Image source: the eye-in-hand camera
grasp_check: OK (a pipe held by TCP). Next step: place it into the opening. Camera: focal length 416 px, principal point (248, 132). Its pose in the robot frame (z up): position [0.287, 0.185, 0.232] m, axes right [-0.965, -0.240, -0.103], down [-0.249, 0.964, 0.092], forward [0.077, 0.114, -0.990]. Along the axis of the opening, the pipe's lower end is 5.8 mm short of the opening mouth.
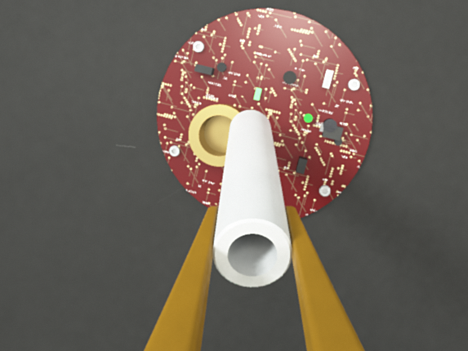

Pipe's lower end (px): (250, 129)
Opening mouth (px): (218, 135)

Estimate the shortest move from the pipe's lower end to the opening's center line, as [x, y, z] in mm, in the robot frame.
[17.0, 8.3, 0.0]
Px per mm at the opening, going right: 1.7

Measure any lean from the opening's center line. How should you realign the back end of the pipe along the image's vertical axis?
Tilt it up

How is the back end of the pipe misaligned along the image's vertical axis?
Tilted down

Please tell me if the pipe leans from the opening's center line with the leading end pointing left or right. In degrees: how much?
6° left

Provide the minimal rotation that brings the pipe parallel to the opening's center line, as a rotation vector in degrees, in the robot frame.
[11, 9, 0]
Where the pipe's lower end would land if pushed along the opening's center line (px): (251, 129)
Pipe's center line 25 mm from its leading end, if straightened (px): (245, 134)
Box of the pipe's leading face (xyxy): [229, 110, 270, 149]

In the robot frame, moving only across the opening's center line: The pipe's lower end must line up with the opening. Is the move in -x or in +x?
+x

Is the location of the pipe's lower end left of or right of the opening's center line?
Right

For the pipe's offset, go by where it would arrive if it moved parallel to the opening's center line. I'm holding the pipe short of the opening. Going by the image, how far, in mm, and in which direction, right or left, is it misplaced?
18.5 mm, right

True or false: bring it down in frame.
True

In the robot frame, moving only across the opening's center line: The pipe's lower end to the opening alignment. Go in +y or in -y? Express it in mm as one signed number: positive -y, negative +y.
-8.3
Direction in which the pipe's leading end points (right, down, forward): [0.00, -0.31, 0.95]
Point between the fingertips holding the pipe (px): (251, 211)
